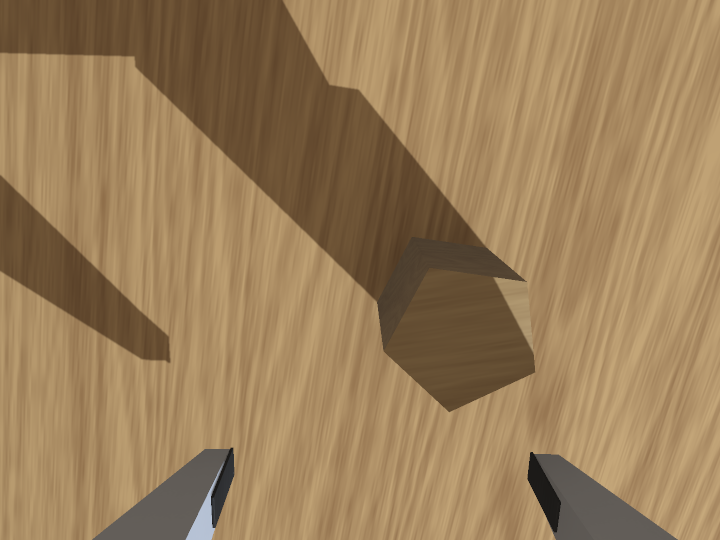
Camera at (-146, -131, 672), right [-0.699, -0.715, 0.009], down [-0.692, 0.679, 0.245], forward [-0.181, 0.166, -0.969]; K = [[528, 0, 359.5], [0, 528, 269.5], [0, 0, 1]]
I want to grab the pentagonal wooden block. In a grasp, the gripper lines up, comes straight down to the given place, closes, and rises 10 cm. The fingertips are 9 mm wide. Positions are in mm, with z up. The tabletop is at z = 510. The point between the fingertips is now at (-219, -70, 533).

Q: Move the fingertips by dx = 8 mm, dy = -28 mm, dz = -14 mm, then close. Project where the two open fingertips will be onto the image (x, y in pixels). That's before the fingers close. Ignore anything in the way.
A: (284, 363) and (565, 368)

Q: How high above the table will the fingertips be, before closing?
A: 10 mm

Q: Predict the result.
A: A finger catches its edge, and pushes it aside.
